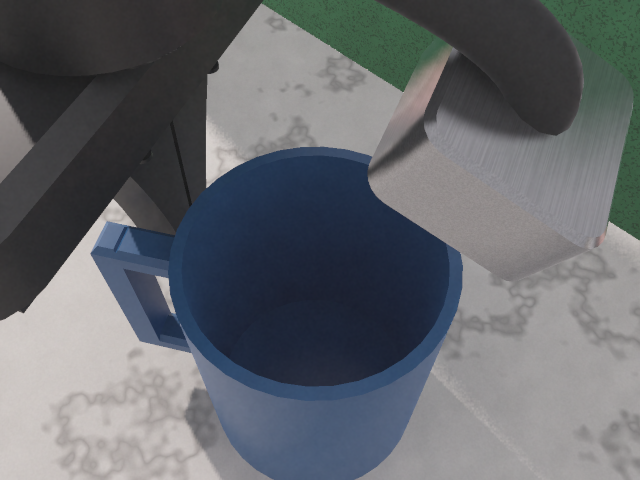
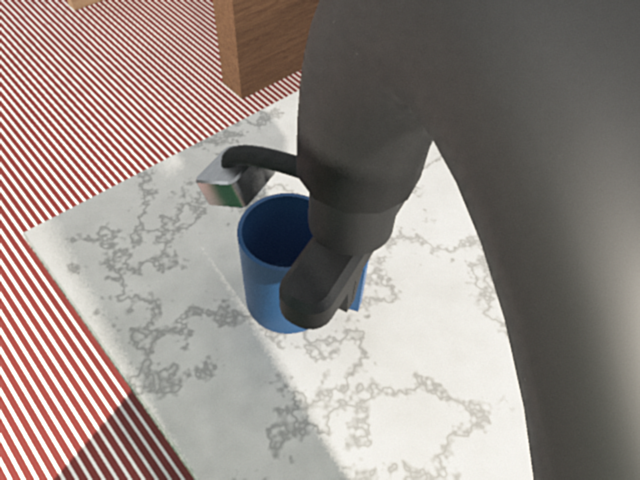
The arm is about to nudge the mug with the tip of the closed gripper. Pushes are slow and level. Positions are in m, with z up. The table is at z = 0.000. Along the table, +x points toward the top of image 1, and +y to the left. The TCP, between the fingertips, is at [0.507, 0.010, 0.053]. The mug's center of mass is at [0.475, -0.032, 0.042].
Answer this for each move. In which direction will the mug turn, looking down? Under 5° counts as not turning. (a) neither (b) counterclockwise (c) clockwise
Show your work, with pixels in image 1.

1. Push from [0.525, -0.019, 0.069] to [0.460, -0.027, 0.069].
Center of mass: [297, 337]
Path: [261, 173] to [277, 346]
Looking along the push, its line passes 0.007 m right of the center of mass.
Pushing on the right turns it counterclockwise.
Answer: b
